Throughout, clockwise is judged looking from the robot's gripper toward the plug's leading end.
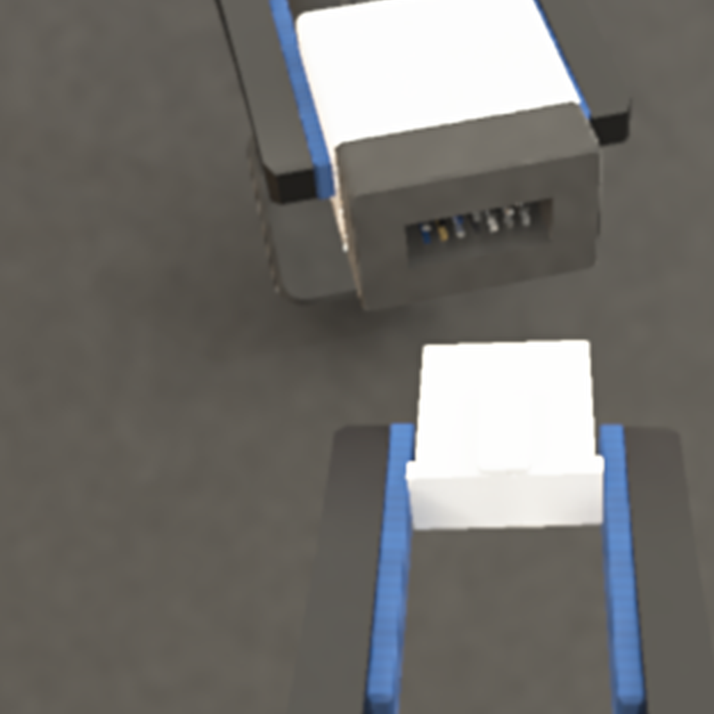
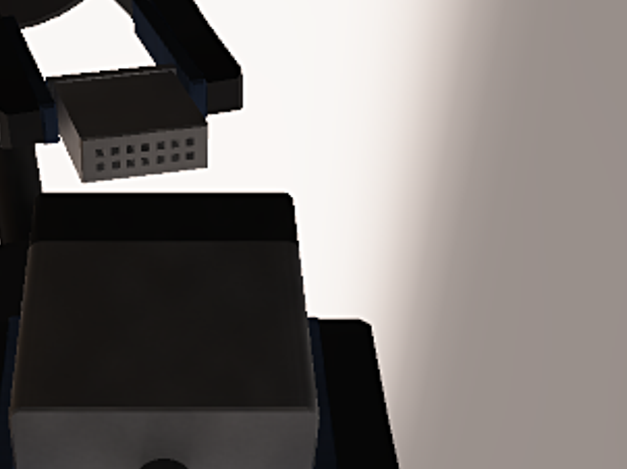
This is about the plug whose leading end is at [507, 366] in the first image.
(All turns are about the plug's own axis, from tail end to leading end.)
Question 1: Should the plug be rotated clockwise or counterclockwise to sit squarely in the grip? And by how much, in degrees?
Clockwise, 3.0 degrees
